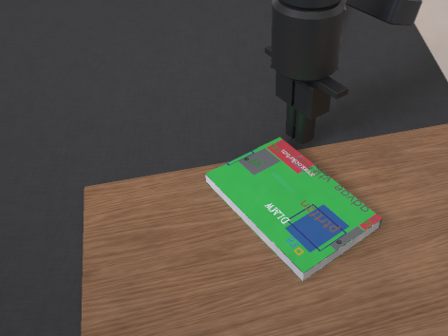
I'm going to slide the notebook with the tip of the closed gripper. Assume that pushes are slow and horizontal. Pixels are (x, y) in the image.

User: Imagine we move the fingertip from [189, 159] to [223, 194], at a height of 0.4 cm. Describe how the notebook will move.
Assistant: It slides, and turns counterclockwise by about 15° (seen from above).
